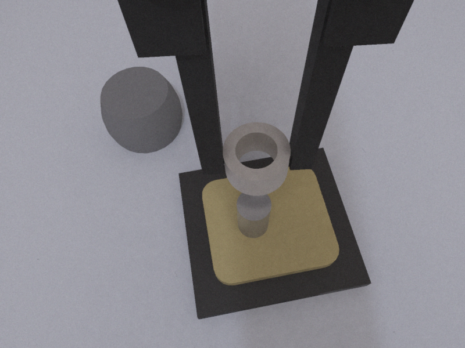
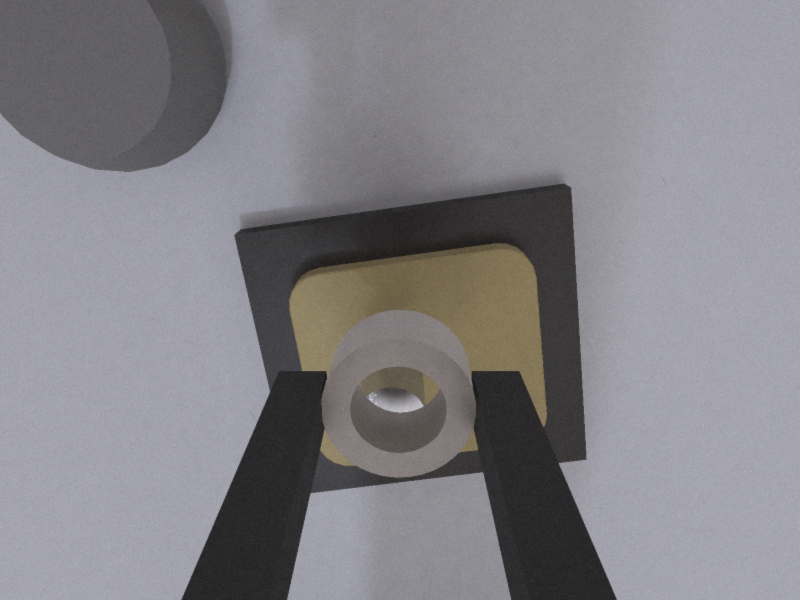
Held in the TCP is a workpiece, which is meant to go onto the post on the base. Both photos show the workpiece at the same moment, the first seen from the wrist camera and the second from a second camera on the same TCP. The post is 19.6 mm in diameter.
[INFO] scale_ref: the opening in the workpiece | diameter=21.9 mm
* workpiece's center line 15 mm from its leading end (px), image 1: [256, 154]
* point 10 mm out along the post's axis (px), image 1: [254, 197]
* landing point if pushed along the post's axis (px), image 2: [400, 358]
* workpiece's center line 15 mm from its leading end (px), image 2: [398, 401]
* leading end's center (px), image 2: [400, 374]
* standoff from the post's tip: 9.6 mm
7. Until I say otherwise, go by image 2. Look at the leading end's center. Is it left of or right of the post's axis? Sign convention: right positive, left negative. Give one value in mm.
2.2
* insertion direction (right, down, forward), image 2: [0.00, -0.31, 0.95]
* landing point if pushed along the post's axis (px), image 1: [255, 175]
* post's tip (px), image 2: [391, 419]
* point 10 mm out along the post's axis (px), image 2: [391, 438]
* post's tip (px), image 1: [253, 204]
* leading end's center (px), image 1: [256, 167]
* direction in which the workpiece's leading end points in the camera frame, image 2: [0.02, -0.31, 0.95]
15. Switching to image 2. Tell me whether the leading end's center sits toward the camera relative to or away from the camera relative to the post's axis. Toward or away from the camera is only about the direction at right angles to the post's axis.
toward
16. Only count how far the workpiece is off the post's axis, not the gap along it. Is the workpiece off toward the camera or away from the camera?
toward the camera
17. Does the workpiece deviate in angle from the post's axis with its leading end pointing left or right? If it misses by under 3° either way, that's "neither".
neither
